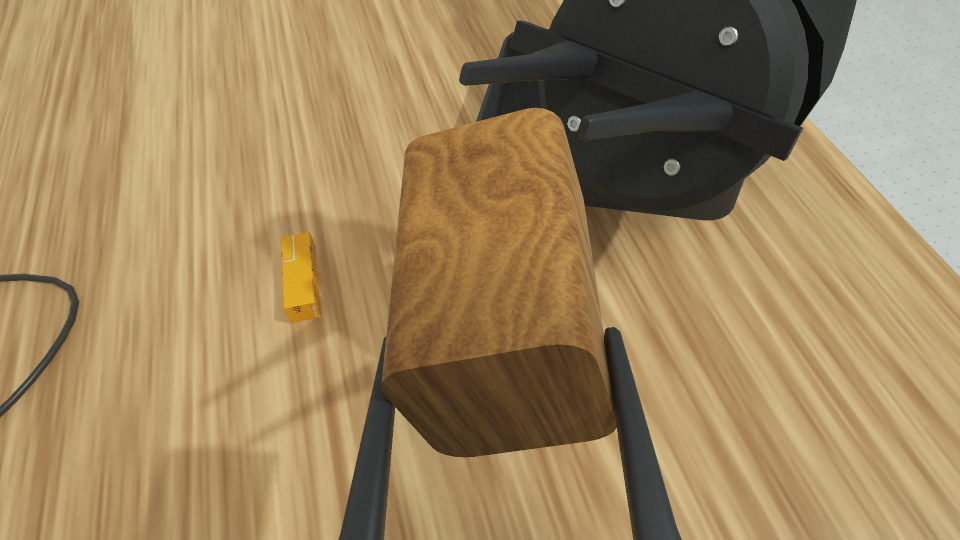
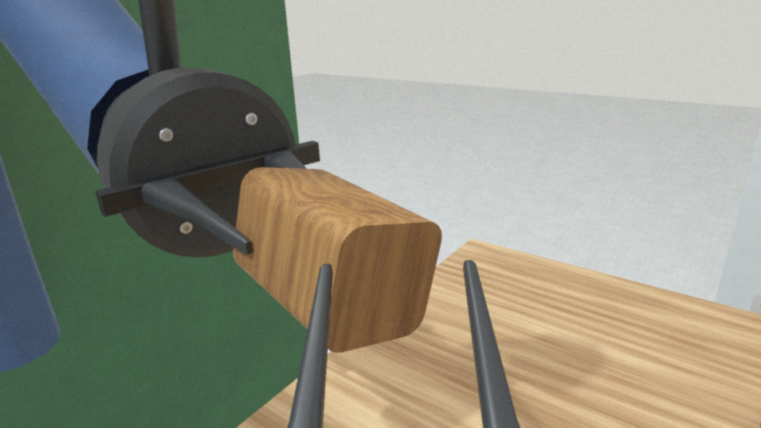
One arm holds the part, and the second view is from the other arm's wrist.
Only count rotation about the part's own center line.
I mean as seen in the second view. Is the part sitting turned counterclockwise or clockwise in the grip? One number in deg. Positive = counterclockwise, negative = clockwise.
-15
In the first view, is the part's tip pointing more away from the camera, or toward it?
Away
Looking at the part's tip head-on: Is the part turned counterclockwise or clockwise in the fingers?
Clockwise
